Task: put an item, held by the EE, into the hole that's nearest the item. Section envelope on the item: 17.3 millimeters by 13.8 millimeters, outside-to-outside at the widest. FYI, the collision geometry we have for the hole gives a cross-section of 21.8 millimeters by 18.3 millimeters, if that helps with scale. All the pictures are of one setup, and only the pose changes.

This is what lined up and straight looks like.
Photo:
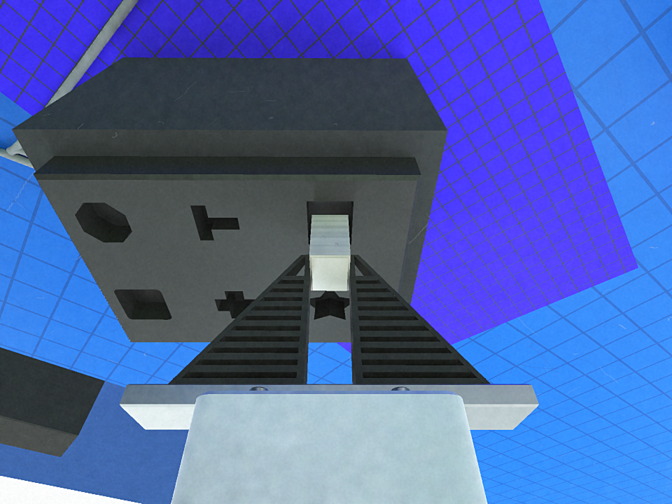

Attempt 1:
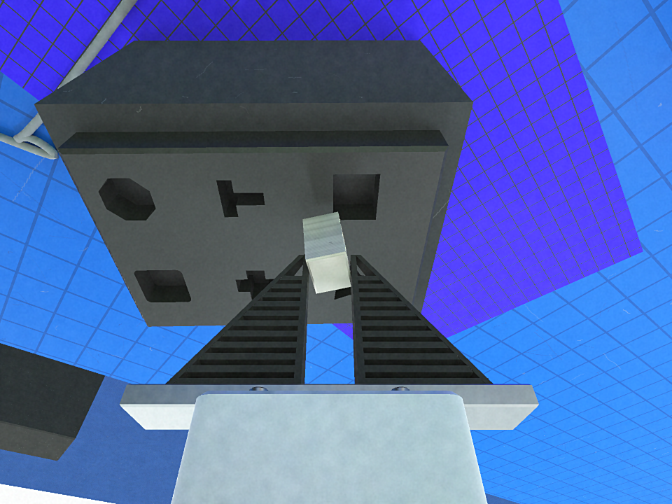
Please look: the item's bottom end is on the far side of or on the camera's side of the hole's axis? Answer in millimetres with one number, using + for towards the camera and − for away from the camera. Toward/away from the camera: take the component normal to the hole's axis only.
-7.0

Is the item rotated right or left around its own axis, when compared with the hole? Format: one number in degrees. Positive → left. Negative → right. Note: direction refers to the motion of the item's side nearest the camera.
10.8

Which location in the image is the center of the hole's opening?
[355, 198]

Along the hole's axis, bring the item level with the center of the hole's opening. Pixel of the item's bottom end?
[324, 214]

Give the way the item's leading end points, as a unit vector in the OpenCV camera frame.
[-0.10, -0.66, 0.75]

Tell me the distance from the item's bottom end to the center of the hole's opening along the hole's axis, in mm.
11.7 mm

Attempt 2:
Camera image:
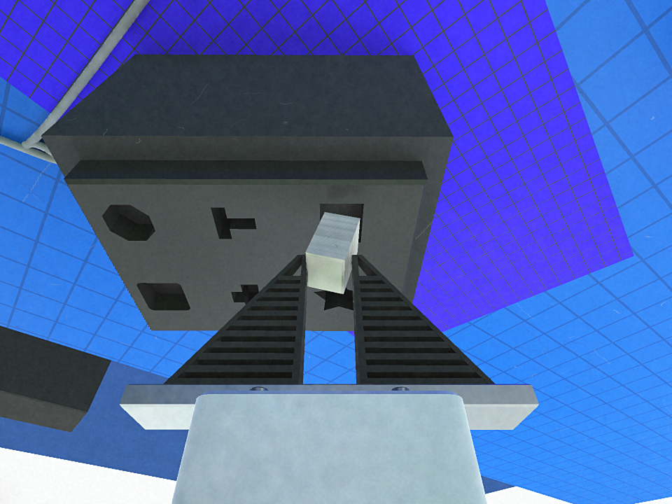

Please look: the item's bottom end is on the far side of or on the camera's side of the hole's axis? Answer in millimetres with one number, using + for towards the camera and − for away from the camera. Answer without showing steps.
7.4

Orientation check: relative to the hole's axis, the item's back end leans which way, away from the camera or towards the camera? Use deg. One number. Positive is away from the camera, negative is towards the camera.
-1.3

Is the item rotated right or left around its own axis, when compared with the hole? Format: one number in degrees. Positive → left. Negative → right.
0.0

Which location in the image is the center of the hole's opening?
[341, 224]

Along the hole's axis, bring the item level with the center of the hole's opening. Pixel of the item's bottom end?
[341, 210]

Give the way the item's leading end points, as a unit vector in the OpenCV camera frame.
[0.27, -0.67, 0.70]

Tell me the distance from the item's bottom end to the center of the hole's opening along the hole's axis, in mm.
13.4 mm

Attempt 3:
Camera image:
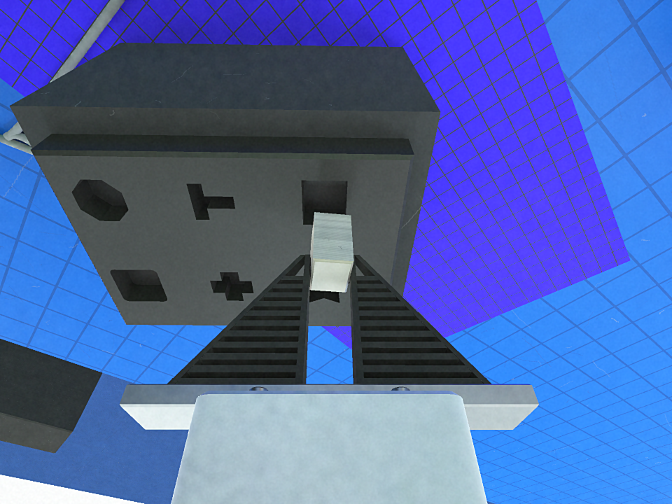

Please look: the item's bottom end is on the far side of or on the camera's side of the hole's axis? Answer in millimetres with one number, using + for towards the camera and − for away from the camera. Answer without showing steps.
-3.3

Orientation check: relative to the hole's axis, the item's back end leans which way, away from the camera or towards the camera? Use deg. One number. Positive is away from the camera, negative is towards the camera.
6.3

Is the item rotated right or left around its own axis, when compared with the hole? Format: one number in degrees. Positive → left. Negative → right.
-5.9

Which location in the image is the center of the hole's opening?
[324, 203]

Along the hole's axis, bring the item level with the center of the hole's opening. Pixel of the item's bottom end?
[330, 210]

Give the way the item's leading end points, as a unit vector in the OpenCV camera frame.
[-0.01, -0.74, 0.67]

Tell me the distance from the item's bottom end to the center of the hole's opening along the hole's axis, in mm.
12.6 mm

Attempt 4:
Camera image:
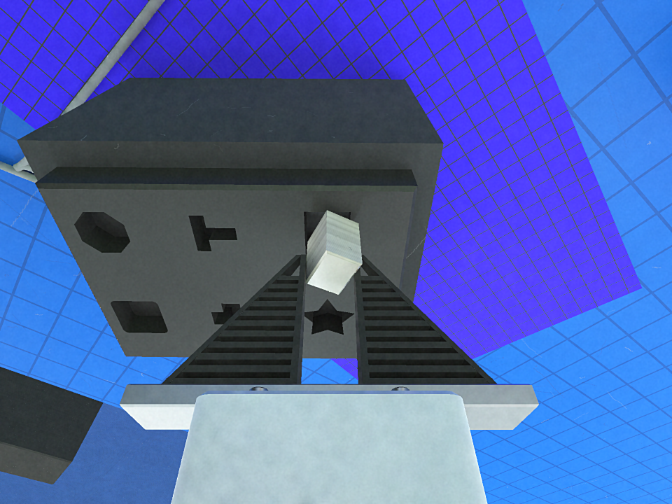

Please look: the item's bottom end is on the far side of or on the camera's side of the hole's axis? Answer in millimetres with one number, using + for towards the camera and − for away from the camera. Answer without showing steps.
3.4

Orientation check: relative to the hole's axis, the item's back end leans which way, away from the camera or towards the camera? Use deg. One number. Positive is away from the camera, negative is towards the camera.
3.6

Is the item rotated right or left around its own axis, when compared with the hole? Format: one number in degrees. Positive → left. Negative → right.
-26.8

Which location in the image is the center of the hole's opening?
[327, 235]

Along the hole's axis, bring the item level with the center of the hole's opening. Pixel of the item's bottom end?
[332, 228]

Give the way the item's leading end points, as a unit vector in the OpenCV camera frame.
[0.00, -0.66, 0.75]

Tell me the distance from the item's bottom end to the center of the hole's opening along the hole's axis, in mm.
2.5 mm

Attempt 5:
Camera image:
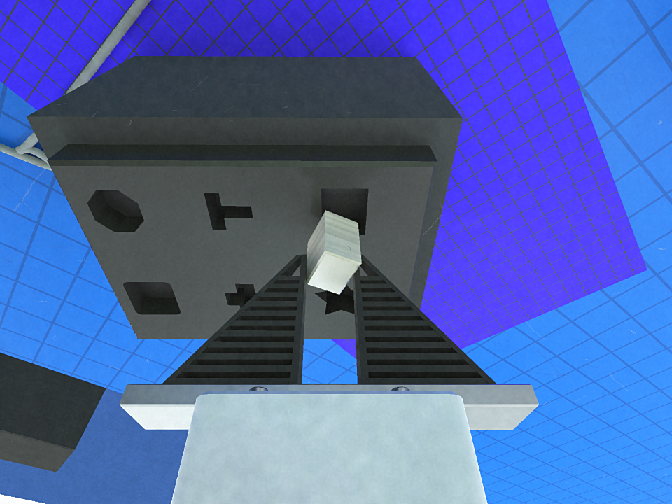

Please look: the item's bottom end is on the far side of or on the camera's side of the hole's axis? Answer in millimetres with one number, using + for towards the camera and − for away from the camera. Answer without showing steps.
-4.4

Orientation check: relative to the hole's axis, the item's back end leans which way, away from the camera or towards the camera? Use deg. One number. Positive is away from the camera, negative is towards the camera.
2.0

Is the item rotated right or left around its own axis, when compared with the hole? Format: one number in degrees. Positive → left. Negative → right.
-24.9

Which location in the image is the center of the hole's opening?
[344, 212]

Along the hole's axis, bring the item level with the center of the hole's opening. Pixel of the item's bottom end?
[332, 221]

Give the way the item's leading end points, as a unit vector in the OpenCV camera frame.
[0.00, -0.66, 0.75]

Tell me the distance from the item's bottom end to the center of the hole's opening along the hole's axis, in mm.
6.8 mm

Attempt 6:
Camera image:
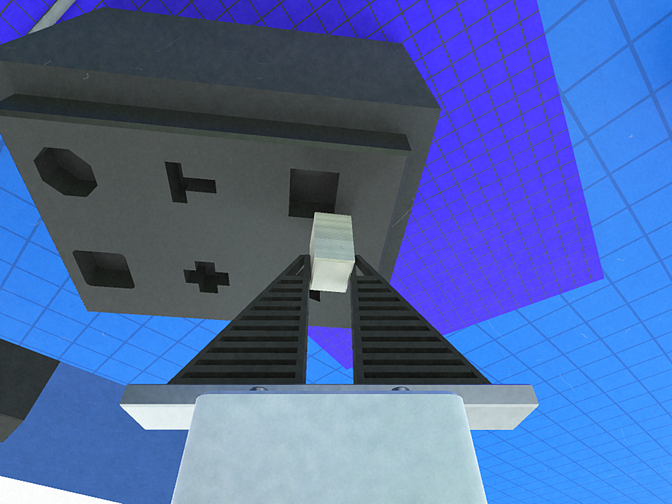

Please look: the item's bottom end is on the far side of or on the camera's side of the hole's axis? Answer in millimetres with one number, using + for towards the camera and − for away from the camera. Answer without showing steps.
-10.8

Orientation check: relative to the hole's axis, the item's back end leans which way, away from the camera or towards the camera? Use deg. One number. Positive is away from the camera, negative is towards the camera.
5.2

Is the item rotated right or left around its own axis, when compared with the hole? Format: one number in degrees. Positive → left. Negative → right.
-2.6

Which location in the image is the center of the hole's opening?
[312, 195]

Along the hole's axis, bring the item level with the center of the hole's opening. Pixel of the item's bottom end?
[329, 218]

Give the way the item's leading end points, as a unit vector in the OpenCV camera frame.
[-0.02, -0.73, 0.69]

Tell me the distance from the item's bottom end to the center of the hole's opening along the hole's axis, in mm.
7.0 mm
